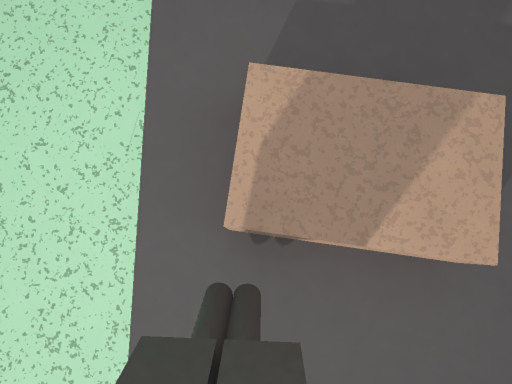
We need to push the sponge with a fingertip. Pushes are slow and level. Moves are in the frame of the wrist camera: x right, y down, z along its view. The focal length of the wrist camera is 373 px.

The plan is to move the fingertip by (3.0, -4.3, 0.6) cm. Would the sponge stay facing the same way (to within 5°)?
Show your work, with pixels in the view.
The push goes from (233, 299) to (304, 195).
In the view, it goes mostly up.
The center of mass is at (358, 167). Projected to the push's height, it's at (362, 163).
The push's line passes left of the center of mass.
Pushing up, left of the center of mass, turns it clockwise.
Answer: No.

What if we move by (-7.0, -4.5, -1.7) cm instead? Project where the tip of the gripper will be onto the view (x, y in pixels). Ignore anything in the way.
(39, 189)

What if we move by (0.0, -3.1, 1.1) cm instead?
(234, 221)

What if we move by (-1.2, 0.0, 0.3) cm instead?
(204, 297)

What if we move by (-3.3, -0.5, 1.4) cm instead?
(162, 278)

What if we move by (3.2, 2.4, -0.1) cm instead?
(310, 357)

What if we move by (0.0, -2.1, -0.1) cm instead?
(233, 248)
